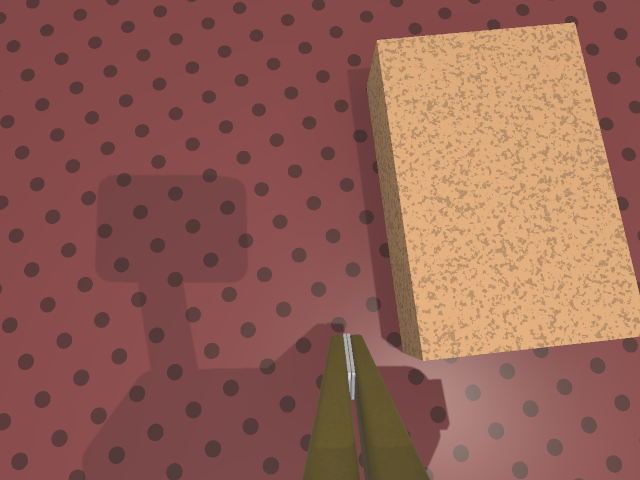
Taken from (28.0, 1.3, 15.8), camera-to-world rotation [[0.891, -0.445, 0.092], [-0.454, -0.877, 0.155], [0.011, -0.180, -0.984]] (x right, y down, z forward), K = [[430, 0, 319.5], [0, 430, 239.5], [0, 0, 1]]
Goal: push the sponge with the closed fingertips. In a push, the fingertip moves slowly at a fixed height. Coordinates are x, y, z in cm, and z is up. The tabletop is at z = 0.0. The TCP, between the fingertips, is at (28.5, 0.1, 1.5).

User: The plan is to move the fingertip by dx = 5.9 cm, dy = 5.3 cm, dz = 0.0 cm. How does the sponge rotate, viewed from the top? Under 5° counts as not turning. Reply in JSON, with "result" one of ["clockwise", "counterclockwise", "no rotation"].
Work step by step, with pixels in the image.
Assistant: The push goes from (346, 345) to (423, 133).
In the image, it goes mostly up.
The center of mass is at (486, 192).
The push's line passes left of the center of mass.
Pushing up, left of the center of mass, turns it clockwise.
Answer: {"result": "clockwise"}

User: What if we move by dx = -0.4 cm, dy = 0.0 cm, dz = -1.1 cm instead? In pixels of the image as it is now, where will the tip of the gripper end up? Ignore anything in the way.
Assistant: (334, 348)

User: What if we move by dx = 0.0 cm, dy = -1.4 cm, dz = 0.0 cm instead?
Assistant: (367, 386)

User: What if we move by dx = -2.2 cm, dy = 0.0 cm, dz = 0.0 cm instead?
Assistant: (284, 377)
